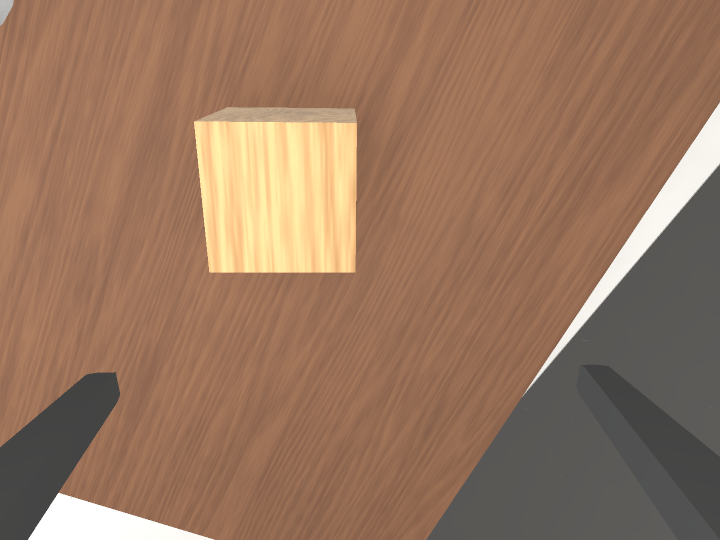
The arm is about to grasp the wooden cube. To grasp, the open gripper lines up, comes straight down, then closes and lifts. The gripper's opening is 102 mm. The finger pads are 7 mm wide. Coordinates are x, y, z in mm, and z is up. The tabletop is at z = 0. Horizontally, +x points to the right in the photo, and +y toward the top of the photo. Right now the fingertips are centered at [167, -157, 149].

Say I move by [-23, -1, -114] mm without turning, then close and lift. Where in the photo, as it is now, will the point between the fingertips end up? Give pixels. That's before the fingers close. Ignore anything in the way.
[293, 228]

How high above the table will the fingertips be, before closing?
35 mm

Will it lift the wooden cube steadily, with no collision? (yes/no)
yes

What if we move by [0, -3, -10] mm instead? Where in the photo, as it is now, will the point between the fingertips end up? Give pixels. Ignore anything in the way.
[350, 366]

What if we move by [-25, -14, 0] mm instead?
[243, 434]

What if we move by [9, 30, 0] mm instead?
[395, 253]

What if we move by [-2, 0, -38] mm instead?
[343, 305]

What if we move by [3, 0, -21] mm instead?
[360, 333]

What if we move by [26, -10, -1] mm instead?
[463, 411]

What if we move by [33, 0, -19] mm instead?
[478, 336]

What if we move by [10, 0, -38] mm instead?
[382, 305]
